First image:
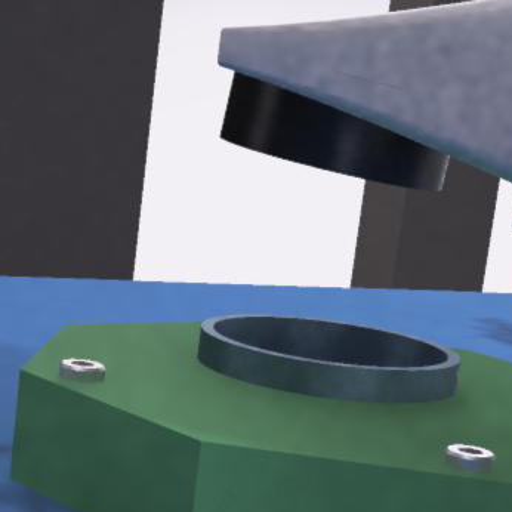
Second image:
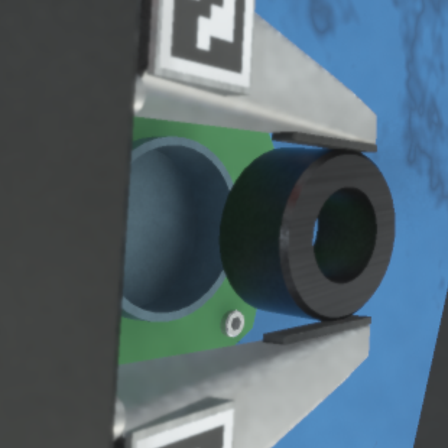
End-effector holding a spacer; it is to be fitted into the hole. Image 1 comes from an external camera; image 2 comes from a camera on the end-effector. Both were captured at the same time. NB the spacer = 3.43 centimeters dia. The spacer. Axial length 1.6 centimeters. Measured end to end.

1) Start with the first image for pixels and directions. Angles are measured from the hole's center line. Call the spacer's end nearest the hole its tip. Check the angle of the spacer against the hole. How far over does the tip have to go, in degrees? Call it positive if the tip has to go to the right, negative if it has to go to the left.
+6°

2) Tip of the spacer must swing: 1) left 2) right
2

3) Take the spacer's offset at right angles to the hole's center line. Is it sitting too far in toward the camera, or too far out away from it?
Too far out away from it

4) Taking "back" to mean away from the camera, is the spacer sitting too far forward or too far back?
too far back

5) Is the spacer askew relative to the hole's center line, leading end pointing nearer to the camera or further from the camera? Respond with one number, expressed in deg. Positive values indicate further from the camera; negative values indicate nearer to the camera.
0

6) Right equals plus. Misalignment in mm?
-4 mm

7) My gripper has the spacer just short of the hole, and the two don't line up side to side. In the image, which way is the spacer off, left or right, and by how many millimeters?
Left, 4 mm
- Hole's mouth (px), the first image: (330, 340)
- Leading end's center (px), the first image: (330, 162)
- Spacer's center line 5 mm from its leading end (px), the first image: (338, 130)
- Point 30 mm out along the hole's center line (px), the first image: (358, 143)
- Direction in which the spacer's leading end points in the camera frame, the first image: [-0.23, 0.94, 0.24]
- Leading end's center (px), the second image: (285, 228)
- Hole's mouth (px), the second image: (174, 228)
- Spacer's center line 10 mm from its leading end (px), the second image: (321, 232)
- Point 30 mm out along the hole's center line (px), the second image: (286, 231)
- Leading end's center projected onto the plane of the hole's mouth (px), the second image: (189, 225)
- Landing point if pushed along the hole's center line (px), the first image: (306, 335)
